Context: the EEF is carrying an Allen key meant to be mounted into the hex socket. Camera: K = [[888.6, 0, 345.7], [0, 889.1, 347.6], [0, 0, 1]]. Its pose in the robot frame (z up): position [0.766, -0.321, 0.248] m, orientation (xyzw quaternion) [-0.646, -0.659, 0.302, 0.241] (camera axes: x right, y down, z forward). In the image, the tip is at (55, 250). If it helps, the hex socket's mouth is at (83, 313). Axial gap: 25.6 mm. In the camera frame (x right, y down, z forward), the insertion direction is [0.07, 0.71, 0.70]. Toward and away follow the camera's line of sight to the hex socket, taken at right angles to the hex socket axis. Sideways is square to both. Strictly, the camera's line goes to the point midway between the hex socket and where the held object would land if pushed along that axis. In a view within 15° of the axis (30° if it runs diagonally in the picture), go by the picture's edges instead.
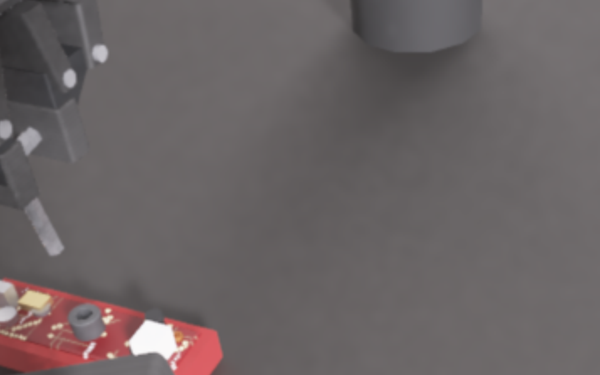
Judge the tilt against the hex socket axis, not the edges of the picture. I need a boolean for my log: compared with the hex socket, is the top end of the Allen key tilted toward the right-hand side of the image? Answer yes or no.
no
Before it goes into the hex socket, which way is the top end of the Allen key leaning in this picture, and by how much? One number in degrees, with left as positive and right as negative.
6°
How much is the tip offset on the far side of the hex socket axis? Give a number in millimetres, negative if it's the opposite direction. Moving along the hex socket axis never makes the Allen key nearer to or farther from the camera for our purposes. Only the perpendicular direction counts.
2
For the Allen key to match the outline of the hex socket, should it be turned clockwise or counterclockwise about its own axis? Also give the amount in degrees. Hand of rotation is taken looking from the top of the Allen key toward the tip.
Hard to tell from this view: somewhere between 13° clockwise and 27° counterclockwise. A closer look or another angle would help.
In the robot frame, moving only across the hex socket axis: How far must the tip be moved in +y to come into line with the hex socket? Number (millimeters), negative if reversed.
2
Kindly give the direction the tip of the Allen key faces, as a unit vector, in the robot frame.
[-0.12, 0.04, -0.99]
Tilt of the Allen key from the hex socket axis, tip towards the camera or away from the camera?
away
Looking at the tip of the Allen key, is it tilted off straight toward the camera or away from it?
Away
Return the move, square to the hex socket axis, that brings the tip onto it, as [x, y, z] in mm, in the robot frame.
[0.9, 1.6, 0.0]
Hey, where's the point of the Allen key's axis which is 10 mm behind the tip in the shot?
(43, 226)
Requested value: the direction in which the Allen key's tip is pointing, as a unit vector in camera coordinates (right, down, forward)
[0.12, 0.61, 0.78]
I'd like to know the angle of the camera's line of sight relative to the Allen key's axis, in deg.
51
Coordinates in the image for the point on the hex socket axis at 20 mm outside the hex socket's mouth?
(65, 266)
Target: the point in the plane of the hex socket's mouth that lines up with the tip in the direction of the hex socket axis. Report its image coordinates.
(79, 312)
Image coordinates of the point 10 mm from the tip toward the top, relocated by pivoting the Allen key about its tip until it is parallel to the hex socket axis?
(45, 223)
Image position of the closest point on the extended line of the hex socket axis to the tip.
(60, 252)
